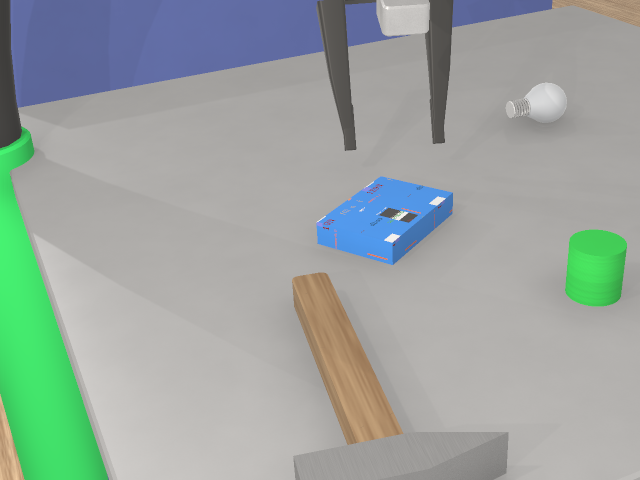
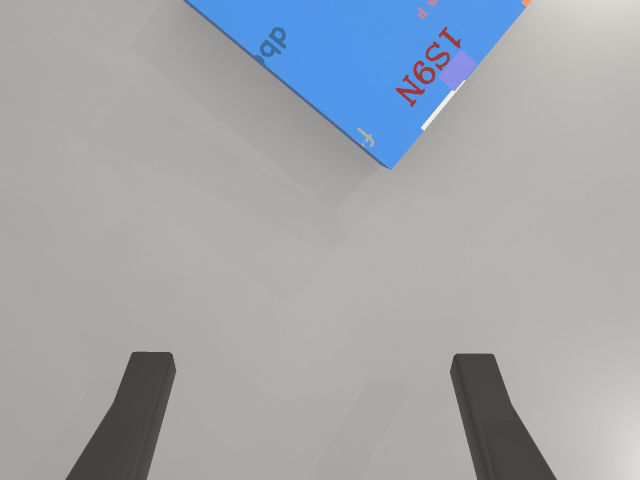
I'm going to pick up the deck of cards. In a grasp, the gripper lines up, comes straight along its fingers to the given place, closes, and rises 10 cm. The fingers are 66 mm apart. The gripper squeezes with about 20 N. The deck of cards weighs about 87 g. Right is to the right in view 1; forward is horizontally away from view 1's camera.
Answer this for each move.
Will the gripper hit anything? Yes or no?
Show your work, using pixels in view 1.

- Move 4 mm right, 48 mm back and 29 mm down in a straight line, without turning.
Path of the gripper's tip: (394, 146) to (404, 201)
Height above the table: 24 mm to -5 mm
After 44 mm, a finger hits the table at (351, 193).
Answer: Yes
